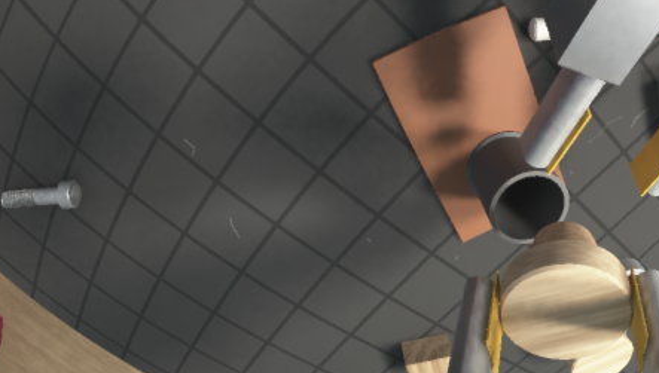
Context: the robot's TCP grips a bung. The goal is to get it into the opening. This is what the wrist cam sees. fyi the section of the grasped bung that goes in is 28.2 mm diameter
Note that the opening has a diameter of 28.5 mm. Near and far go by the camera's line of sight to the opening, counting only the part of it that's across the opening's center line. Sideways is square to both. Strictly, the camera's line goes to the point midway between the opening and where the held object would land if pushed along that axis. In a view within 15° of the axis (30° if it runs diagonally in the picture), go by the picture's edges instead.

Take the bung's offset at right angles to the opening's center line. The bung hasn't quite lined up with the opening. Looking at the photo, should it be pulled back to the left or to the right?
It should be pulled back to the left.

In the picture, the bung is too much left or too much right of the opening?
Too much right

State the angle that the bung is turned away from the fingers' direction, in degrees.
0

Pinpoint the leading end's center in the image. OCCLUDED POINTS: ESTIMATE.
(563, 247)

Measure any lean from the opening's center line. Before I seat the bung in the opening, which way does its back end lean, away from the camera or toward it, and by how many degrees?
Toward the camera, by 9 degrees.

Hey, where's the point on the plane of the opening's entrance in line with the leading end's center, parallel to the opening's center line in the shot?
(539, 210)

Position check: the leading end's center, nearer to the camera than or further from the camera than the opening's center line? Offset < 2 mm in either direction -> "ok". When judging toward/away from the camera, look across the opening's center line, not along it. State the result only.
Further

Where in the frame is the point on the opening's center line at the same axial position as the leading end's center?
(553, 245)

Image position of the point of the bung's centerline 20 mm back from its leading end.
(565, 285)

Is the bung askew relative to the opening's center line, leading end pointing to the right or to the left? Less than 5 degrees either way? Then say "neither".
Right

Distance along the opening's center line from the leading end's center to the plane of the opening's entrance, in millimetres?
24.8 mm

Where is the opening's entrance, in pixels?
(530, 208)
